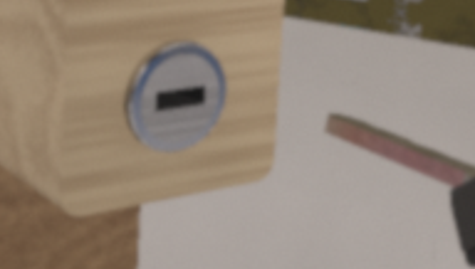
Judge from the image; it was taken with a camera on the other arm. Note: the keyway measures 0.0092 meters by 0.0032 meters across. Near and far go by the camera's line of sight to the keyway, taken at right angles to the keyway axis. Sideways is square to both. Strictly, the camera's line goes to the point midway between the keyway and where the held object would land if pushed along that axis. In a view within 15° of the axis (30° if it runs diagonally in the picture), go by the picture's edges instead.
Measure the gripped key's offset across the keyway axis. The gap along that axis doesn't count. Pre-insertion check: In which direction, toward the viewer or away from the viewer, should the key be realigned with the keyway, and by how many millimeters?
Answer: Toward the viewer, 13 mm
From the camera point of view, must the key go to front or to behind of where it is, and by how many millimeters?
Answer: To front, 13 mm
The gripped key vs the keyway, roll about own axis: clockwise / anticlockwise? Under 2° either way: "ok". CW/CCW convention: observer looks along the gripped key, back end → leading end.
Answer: Clockwise
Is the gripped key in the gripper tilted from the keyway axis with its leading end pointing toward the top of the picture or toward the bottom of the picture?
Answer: Down
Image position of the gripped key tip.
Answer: [335, 121]
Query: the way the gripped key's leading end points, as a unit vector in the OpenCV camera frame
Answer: [-0.58, -0.14, 0.80]
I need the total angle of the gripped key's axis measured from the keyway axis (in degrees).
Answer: 2°
